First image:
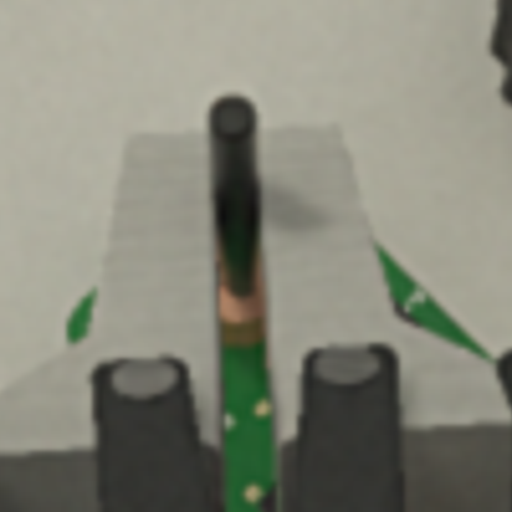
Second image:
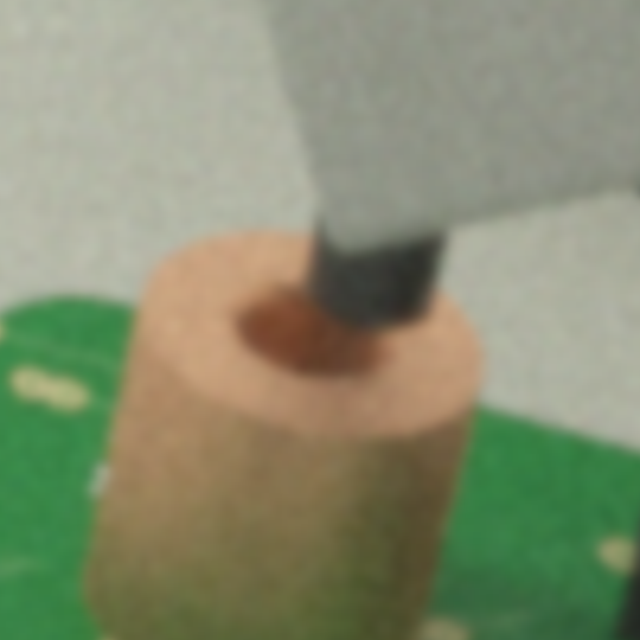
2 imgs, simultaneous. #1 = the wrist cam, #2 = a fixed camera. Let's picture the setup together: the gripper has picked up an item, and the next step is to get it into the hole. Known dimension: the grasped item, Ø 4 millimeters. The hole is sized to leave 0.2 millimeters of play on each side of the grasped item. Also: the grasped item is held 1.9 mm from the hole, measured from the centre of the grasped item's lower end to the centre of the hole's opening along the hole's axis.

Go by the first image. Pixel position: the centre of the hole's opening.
[237, 271]
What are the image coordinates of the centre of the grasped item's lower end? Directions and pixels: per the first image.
[240, 281]
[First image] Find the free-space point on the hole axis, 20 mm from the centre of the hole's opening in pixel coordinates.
[234, 212]
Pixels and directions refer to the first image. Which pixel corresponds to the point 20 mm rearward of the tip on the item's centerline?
[237, 222]
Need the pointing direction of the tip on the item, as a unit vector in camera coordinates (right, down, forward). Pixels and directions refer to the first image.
[-0.04, 0.36, 0.93]
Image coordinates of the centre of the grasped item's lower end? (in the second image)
[364, 307]
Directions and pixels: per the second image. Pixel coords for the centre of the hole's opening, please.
[312, 331]
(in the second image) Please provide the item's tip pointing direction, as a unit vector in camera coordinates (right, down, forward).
[-0.11, 0.89, 0.45]
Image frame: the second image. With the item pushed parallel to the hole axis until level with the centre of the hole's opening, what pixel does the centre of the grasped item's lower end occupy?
[352, 358]
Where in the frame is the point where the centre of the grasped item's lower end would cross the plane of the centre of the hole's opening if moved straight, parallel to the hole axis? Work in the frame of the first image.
[241, 286]
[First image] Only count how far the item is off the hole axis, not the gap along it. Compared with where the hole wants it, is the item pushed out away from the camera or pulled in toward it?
Pulled in
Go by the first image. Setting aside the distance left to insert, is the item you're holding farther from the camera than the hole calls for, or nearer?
Nearer
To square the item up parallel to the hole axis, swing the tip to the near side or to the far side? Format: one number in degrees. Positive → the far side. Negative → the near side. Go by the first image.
0
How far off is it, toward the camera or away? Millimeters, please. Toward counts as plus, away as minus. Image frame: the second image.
+1 mm
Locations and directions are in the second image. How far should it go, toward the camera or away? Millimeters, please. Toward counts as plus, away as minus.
-1 mm
